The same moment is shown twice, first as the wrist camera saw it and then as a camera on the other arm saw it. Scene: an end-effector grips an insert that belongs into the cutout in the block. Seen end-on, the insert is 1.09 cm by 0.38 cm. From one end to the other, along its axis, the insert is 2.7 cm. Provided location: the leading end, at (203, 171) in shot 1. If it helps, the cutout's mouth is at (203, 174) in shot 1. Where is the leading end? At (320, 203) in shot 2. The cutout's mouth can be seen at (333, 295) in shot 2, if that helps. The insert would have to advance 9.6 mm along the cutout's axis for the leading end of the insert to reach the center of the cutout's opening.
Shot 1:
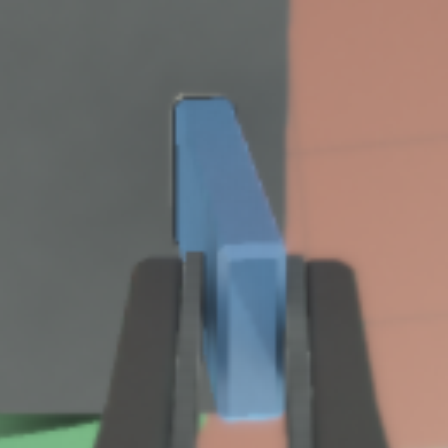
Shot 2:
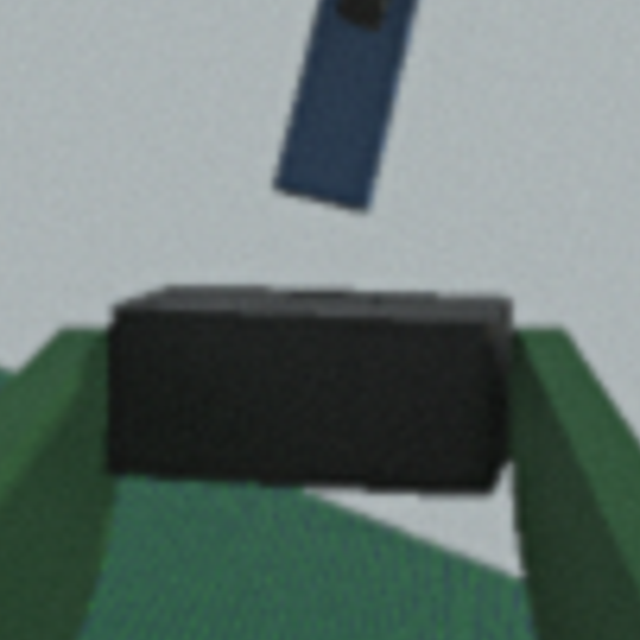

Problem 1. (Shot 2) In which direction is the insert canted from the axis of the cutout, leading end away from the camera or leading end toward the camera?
Toward
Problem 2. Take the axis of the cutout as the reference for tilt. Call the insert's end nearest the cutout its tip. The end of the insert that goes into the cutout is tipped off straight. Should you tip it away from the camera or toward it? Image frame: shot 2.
away
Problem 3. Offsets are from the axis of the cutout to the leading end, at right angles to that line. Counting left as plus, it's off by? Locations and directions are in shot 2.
1.6 mm
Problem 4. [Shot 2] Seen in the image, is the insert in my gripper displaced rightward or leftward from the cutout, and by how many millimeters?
Leftward, 1.6 mm
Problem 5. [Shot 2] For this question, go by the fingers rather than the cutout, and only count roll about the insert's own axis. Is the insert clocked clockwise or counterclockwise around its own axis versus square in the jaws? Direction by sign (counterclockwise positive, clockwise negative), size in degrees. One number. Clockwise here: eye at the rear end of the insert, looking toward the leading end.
0
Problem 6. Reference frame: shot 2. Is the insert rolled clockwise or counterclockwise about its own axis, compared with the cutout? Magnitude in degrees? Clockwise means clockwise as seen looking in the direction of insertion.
Counterclockwise, 1 degree
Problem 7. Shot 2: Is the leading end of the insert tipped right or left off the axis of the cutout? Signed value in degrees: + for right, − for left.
-13
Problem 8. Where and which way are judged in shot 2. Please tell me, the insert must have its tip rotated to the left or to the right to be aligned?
To the right.
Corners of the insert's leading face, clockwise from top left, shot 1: (184, 106), (221, 104), (221, 234), (186, 236)
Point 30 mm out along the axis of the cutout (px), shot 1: (198, 252)
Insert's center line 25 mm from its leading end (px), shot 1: (248, 324)
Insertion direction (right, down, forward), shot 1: [0.01, -0.25, 0.97]
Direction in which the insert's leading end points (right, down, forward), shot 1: [-0.10, -0.44, 0.89]
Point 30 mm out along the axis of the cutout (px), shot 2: (339, 15)
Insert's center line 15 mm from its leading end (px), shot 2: (352, 68)
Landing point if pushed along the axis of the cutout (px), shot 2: (318, 294)
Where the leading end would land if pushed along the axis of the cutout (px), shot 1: (204, 152)
